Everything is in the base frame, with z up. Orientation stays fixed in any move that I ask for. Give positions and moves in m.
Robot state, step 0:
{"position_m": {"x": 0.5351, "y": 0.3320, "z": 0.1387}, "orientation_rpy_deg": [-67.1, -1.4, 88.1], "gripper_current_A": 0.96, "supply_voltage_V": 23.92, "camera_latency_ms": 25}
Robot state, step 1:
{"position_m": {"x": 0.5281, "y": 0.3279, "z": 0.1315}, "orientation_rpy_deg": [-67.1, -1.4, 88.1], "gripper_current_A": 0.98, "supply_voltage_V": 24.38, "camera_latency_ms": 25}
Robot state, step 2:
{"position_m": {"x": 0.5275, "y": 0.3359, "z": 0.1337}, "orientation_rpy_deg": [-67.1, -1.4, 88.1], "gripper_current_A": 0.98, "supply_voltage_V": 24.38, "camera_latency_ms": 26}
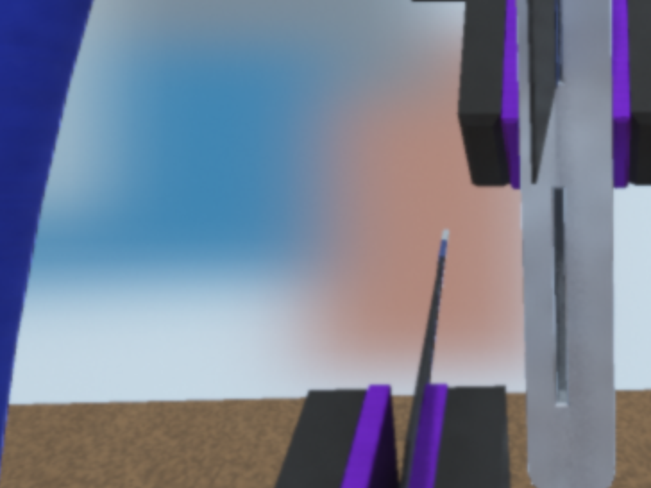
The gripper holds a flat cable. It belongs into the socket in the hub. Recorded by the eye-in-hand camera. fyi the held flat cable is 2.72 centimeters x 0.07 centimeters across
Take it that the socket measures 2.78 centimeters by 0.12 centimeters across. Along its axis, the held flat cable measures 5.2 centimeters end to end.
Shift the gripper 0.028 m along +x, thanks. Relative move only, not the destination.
{"x": 0.0280, "y": 0.0000, "z": 0.0000}

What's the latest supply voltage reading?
24.38 V

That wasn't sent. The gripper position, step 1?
{"x": 0.5281, "y": 0.3279, "z": 0.1315}
